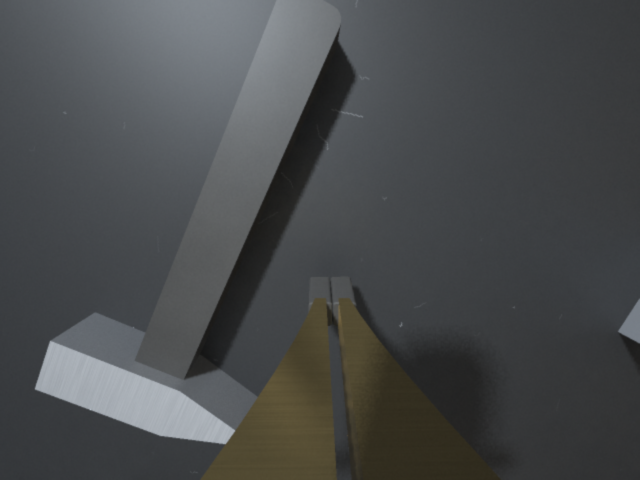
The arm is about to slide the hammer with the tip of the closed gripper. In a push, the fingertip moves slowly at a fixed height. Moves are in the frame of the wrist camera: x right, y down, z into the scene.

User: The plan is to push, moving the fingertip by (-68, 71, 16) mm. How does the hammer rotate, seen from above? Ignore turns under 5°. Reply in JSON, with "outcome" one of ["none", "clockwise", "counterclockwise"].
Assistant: {"outcome": "clockwise"}
